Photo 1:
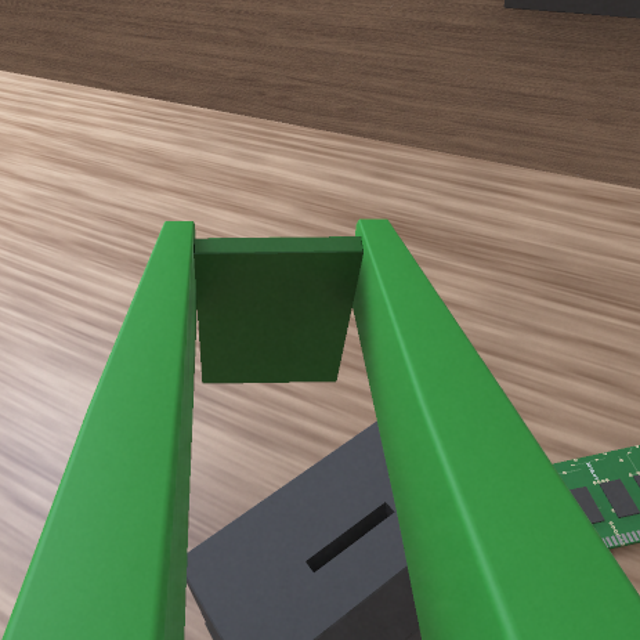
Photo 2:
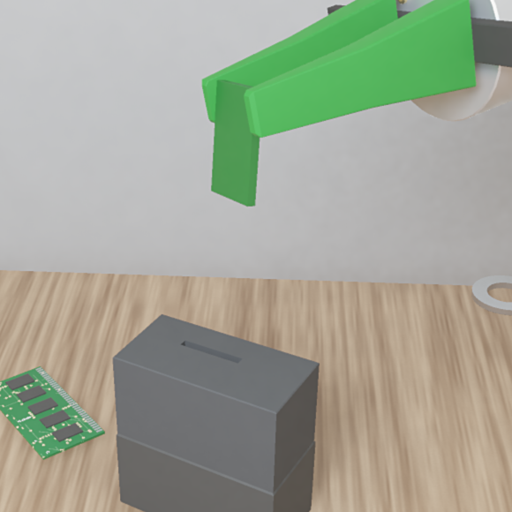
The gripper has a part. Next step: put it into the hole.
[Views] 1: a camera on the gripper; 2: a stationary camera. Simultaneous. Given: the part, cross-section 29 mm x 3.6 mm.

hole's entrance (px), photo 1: [350, 536]
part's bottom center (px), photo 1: [269, 375]
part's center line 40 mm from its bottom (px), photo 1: [277, 261]
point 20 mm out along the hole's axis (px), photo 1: [344, 500]
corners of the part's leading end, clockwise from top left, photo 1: [202, 369], [334, 367], [336, 382], [202, 384]
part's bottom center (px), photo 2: [232, 198]
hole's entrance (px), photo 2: [211, 351]
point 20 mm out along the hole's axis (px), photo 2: [211, 314]
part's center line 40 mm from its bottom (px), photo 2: [238, 96]
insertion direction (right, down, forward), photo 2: [0.05, 0.84, 0.54]
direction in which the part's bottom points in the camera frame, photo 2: [-0.02, 0.94, 0.34]
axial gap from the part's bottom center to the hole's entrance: 80.2 mm
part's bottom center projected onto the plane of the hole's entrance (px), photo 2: [230, 362]
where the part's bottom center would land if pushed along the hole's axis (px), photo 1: [311, 551]
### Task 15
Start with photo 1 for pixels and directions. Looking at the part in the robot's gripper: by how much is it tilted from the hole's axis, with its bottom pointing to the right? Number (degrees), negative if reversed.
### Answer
-9.3
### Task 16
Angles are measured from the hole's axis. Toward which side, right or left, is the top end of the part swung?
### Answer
right
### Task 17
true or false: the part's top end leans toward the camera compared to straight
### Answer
true
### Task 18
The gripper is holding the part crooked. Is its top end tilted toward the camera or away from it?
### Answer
toward
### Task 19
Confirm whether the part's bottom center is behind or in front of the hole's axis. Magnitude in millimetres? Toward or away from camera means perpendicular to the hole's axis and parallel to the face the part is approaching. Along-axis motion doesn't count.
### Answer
in front, 2.4 mm
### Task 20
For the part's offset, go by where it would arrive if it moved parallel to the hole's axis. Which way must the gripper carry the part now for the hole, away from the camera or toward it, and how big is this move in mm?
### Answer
Away from the camera, 2.4 mm.
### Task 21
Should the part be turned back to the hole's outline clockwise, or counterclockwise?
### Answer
counterclockwise
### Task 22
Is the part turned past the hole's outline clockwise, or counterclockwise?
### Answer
clockwise
